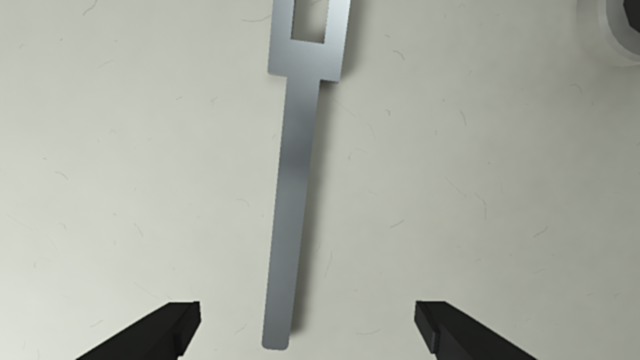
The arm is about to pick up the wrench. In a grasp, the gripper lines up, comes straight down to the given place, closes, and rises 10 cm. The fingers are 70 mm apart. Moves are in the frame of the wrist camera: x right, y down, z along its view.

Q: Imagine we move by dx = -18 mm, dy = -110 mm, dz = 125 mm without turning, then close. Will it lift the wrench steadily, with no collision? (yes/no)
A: no

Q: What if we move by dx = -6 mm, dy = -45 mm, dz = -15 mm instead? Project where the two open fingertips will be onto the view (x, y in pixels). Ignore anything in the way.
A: (155, 169) and (409, 172)
